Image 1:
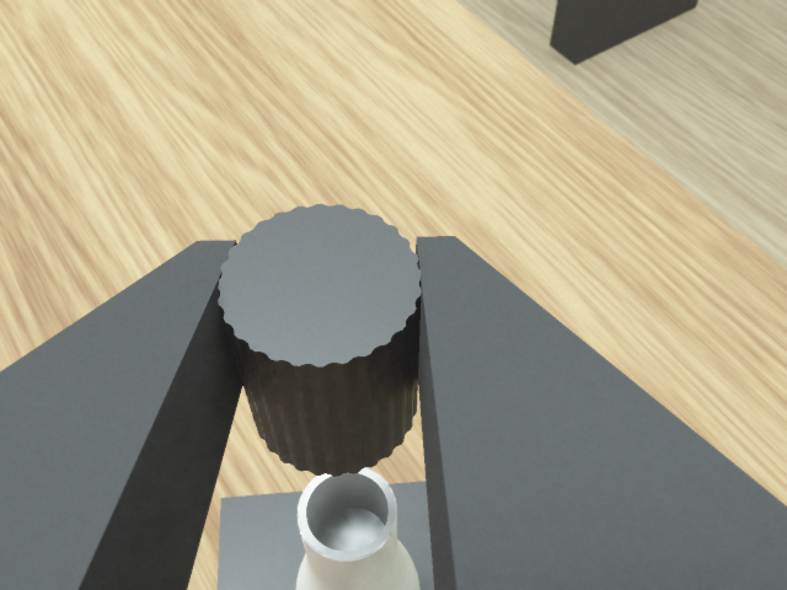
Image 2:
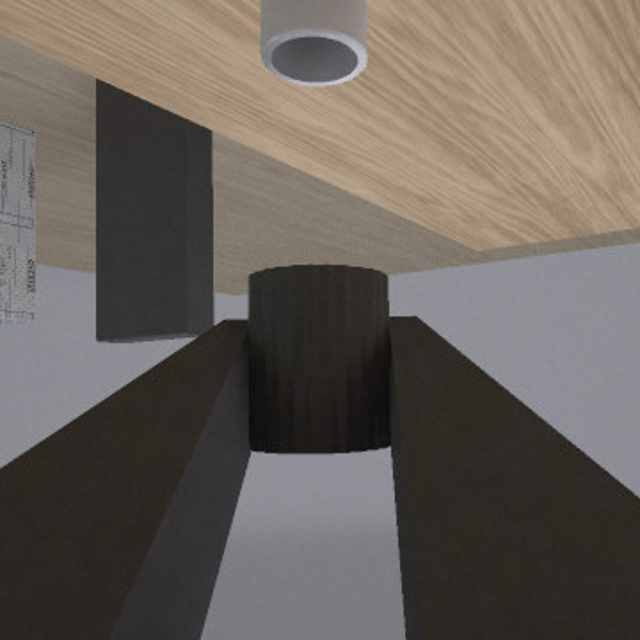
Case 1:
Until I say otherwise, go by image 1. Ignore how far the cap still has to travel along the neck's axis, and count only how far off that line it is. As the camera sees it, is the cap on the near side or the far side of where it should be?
the far side
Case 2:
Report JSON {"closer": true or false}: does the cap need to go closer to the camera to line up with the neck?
{"closer": true}
